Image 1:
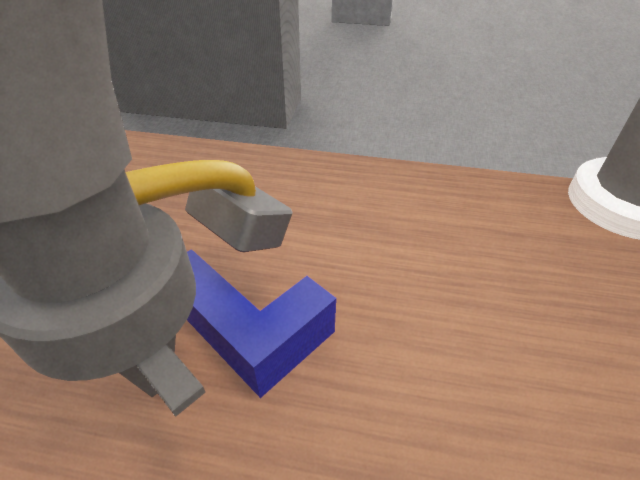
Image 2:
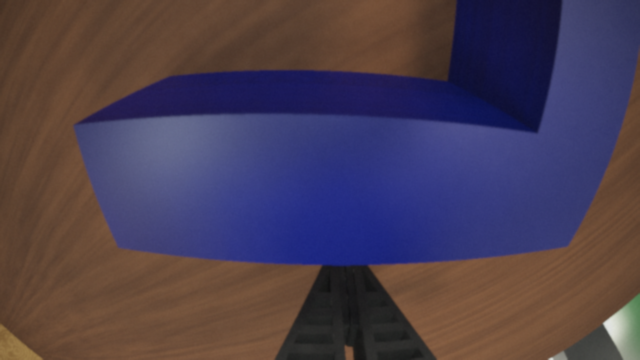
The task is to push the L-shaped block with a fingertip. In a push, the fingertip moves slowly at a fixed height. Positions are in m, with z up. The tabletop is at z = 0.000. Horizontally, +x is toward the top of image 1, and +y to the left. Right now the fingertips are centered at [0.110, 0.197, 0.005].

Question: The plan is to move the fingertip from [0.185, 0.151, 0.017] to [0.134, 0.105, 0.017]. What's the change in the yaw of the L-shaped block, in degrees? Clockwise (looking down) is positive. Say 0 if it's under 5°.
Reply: 29
